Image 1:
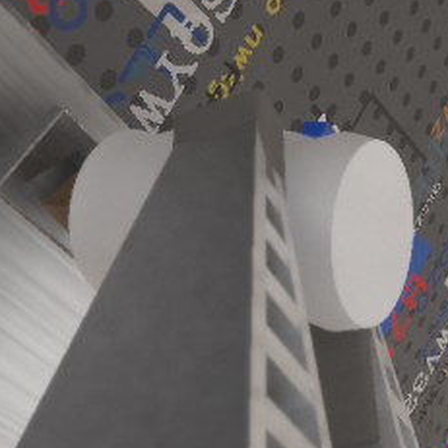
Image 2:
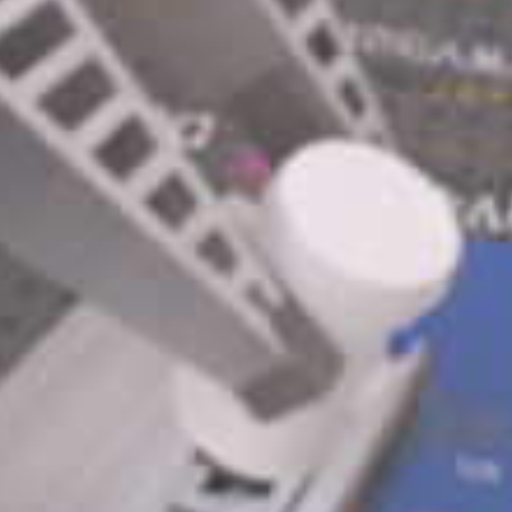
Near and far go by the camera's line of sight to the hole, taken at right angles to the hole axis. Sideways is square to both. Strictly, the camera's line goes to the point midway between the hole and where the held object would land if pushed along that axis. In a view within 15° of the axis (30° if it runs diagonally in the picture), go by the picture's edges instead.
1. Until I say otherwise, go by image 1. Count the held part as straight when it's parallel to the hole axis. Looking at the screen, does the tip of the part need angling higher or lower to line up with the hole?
Higher
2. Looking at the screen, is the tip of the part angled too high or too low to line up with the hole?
Too low
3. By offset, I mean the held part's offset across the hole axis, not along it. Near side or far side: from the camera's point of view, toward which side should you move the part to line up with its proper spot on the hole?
Far side
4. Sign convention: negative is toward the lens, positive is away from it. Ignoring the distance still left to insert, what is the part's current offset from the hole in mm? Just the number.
-0.7
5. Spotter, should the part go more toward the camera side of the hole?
No
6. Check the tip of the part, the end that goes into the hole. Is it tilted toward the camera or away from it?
Toward the camera
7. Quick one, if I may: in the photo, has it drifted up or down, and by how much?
Down, 2.9 mm
